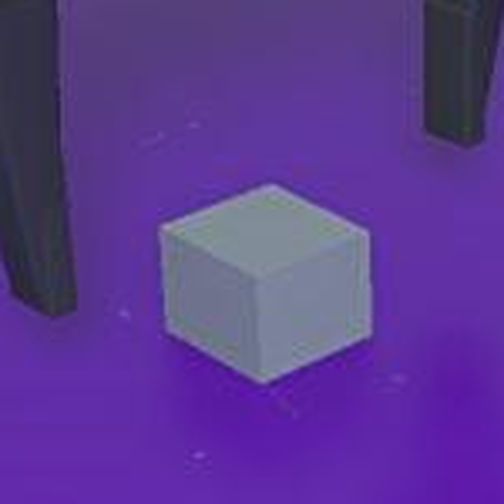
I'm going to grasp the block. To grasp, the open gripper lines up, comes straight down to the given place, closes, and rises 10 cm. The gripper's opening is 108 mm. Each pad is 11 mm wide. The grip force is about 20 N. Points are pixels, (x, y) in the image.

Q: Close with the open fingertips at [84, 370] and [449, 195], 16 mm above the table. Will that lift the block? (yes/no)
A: yes
